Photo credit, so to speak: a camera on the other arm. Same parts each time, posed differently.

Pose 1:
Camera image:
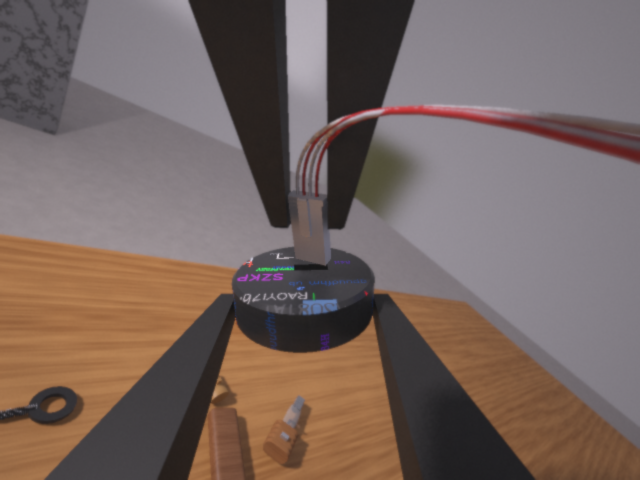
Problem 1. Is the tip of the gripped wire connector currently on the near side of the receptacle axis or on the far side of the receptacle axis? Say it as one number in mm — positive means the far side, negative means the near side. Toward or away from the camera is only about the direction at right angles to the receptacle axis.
-1

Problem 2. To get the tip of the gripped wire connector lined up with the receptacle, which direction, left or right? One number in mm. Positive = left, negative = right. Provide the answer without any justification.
+1

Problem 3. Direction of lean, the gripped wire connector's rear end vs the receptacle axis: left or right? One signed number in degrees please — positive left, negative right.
+4

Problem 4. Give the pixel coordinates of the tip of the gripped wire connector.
[313, 259]

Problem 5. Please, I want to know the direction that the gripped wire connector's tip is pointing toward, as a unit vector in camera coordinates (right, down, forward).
[0.07, 0.86, 0.51]

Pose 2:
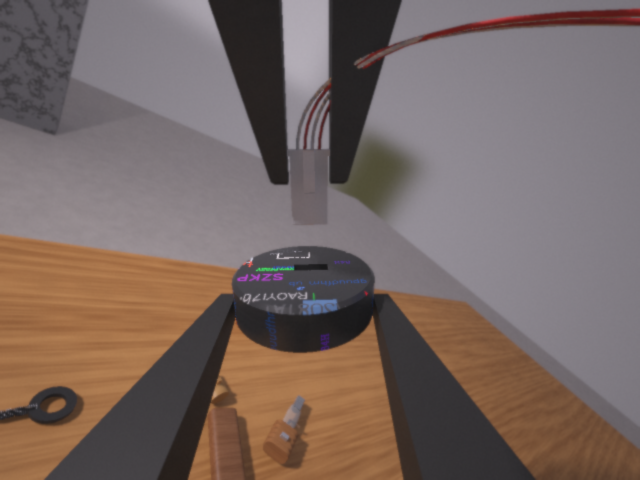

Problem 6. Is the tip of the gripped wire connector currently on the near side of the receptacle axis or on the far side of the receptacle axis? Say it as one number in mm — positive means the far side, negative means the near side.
0

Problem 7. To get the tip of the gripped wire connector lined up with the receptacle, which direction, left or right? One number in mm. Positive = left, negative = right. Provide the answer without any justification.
0

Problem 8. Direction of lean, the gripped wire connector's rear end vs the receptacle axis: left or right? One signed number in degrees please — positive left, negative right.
0

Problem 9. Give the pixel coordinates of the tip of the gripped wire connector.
[309, 223]

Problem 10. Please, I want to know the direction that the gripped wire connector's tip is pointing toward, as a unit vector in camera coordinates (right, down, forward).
[0.01, 0.94, 0.35]

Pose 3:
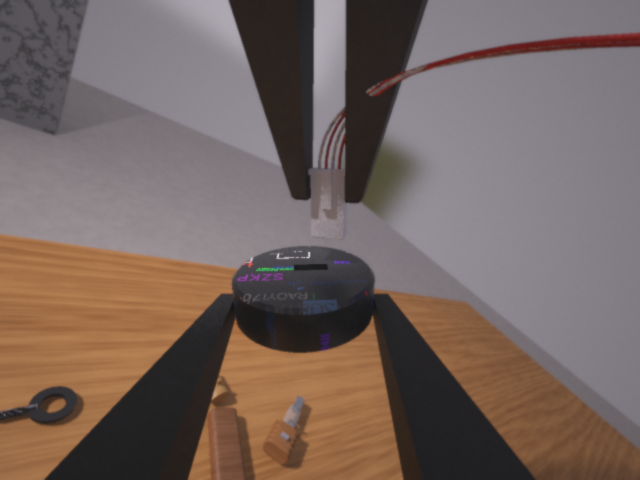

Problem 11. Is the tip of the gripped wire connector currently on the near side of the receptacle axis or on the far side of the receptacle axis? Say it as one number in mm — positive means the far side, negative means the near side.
+5

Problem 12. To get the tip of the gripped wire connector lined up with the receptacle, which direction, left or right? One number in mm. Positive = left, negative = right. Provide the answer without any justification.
+7

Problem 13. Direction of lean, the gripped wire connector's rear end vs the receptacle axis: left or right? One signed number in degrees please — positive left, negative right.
0

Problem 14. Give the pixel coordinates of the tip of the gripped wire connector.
[328, 236]

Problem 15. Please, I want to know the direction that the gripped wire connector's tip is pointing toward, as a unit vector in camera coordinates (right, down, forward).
[0.01, 0.94, 0.35]

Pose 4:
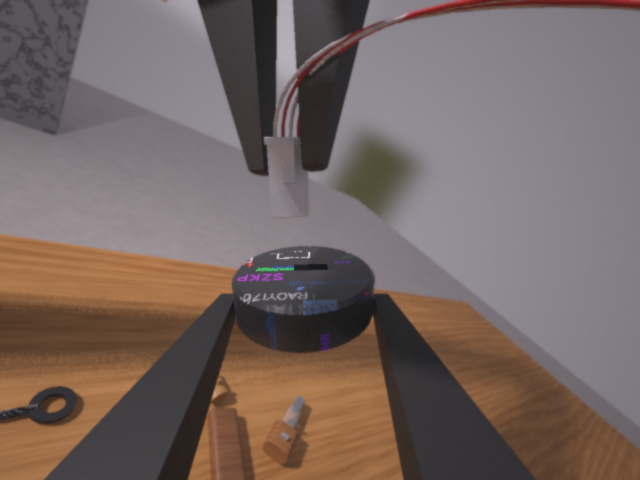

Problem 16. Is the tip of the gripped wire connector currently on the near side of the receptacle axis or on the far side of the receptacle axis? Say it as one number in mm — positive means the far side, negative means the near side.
-4

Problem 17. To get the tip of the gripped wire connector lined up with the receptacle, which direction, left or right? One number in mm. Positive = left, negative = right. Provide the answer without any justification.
-7

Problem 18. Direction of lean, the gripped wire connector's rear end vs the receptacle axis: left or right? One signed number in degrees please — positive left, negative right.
0

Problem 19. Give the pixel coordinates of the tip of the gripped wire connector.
[290, 215]

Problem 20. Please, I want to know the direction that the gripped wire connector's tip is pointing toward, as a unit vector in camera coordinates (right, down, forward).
[0.01, 0.94, 0.35]

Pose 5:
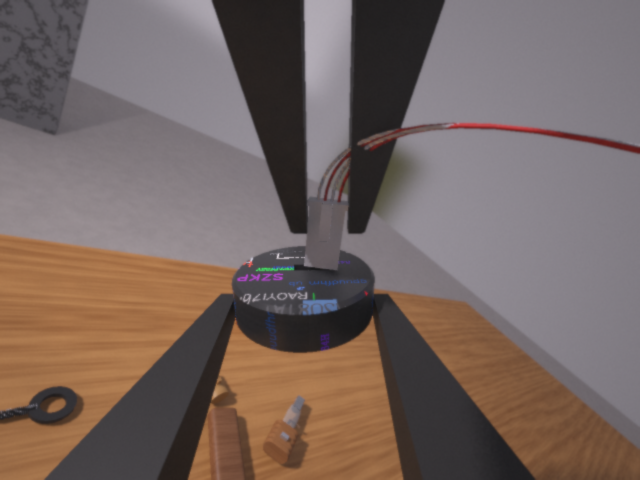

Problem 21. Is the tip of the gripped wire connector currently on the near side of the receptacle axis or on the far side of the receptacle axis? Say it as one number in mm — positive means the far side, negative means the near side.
-1

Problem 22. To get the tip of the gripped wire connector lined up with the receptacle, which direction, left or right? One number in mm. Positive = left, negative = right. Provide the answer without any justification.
+4

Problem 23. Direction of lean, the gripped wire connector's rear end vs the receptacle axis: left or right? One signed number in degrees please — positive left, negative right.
-6

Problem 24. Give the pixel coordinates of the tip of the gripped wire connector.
[321, 265]

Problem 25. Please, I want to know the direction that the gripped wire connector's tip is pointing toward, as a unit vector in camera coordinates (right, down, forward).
[-0.10, 0.91, 0.40]

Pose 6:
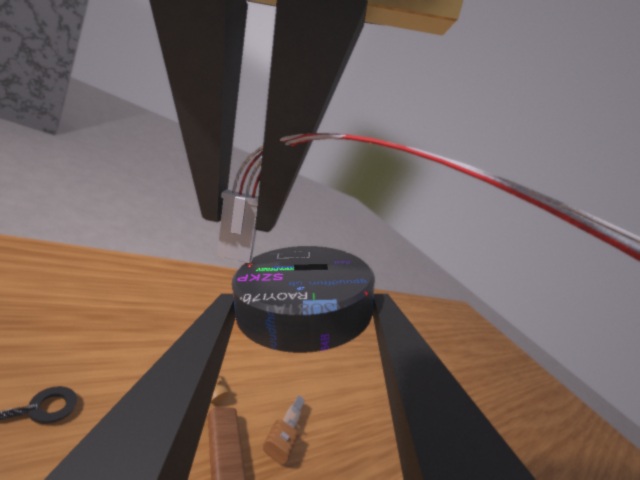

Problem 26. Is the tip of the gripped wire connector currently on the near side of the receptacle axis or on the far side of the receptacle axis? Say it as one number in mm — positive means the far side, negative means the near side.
+10

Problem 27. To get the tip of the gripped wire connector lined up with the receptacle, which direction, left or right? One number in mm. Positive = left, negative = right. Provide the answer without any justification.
-30

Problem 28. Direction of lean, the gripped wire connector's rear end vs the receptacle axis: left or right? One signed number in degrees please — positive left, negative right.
-13

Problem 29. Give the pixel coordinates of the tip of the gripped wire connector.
[234, 257]

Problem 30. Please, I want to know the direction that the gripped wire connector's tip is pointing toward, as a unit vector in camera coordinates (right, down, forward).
[-0.22, 0.90, 0.37]

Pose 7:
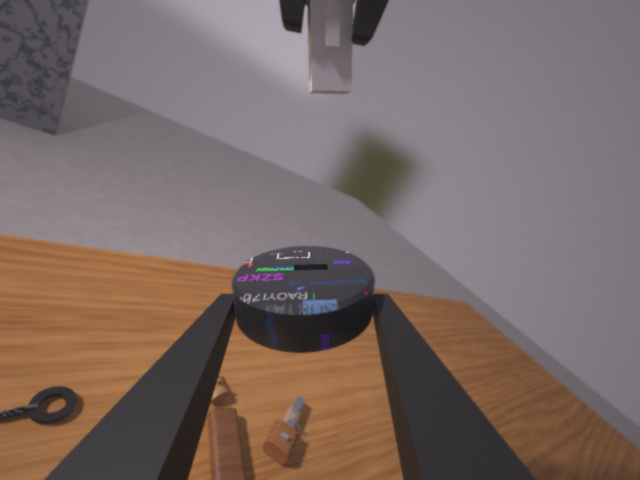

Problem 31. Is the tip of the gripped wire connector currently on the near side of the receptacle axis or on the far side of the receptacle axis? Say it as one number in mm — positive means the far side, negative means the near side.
+1

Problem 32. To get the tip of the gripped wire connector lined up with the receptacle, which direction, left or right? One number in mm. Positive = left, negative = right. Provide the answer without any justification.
+7

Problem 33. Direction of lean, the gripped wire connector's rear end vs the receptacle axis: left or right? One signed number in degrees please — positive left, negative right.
+1

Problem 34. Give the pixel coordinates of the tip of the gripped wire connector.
[330, 92]

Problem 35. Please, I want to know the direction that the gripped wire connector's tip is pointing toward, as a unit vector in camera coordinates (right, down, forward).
[0.02, 0.95, 0.32]

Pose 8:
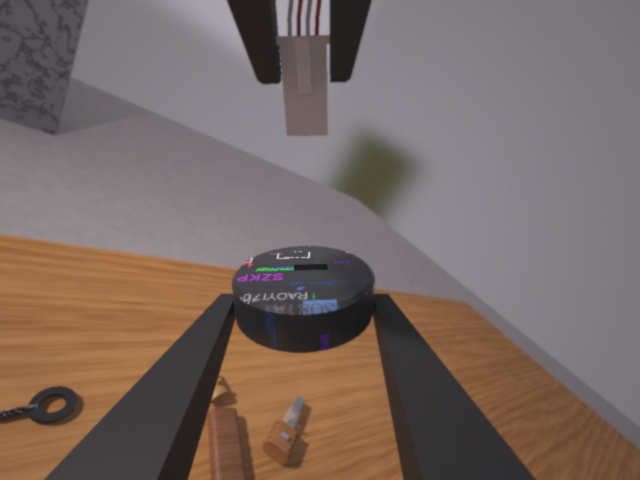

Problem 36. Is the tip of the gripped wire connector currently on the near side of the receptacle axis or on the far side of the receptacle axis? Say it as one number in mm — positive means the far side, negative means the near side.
-4

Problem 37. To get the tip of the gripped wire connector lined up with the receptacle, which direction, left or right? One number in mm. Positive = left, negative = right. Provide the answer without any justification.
0

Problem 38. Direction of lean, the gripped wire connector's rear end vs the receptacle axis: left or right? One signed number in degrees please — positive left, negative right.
+2

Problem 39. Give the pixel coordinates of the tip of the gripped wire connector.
[307, 133]

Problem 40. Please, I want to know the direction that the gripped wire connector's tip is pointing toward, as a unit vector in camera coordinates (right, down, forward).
[0.03, 0.82, 0.57]
